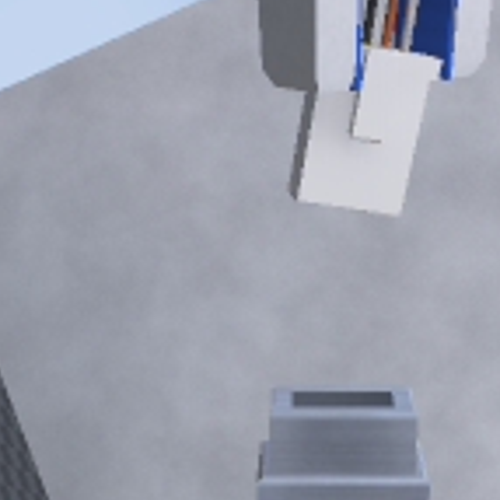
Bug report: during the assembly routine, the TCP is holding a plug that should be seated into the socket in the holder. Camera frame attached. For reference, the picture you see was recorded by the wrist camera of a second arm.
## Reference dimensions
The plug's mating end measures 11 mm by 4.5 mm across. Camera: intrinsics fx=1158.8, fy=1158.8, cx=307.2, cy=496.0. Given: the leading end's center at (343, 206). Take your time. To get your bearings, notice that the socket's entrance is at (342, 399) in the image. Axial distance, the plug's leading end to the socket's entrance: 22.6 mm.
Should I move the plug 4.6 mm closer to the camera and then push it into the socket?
No. That move goes the wrong way. Swing the plug's back end 11 deg left, pivoting on its leading end. Turn it 14 deg clockwise, as seen from its back end. Shift the plug 4.6 mm farther from the camera. Then guide it straight in.
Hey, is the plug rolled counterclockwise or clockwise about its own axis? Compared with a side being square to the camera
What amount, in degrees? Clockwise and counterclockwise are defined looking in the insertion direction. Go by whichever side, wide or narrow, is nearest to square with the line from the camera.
Counterclockwise, 17 deg
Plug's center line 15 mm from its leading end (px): (373, 53)
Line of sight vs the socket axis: 71 deg
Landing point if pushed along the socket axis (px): (340, 412)
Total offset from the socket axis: 4.6 mm
